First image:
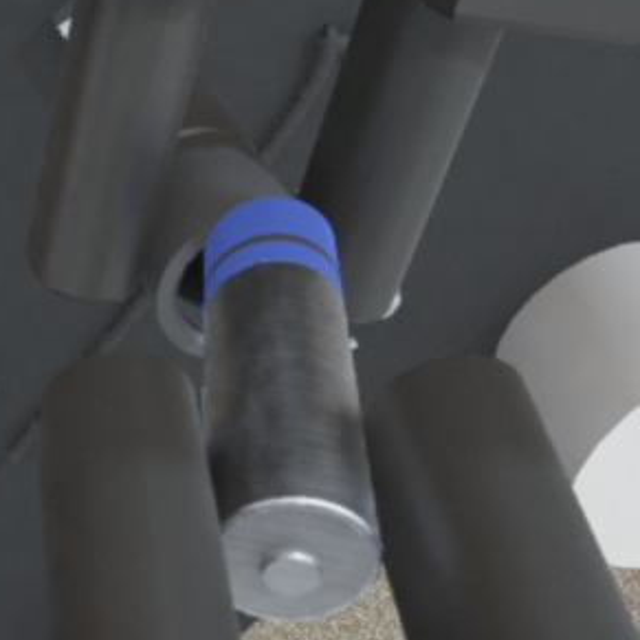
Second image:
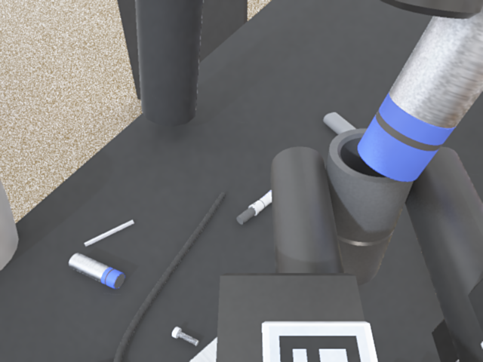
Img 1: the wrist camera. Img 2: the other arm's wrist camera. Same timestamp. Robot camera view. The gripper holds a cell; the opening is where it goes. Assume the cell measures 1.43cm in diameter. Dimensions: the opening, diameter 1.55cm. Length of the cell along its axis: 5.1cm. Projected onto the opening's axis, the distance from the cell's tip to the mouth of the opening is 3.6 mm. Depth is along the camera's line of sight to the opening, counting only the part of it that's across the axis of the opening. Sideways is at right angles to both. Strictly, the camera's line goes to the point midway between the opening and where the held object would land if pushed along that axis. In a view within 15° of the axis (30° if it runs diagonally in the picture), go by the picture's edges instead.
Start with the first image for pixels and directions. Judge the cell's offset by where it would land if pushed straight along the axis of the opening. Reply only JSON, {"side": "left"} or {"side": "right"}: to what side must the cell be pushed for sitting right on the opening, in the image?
{"side": "left"}

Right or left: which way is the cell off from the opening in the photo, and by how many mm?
Right, 4.7 mm

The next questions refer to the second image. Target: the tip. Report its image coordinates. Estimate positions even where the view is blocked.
x=386, y=161

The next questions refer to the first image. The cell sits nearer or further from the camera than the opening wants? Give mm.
Nearer, 5.4 mm.

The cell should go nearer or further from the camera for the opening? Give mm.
Further, 5.4 mm.

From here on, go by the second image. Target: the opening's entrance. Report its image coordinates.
x=373, y=153

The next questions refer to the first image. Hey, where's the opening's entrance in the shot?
x=242, y=288

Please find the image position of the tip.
x=268, y=252

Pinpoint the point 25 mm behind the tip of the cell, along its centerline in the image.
x=277, y=383

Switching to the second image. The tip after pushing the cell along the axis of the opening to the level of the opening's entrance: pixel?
x=383, y=173

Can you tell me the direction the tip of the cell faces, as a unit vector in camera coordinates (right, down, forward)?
[-0.29, 0.74, 0.61]

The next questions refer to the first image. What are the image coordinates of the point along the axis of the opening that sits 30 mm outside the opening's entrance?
x=336, y=449

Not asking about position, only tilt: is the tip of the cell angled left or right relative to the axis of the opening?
right

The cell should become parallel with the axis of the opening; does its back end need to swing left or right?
right

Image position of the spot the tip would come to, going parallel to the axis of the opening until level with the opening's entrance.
x=258, y=236
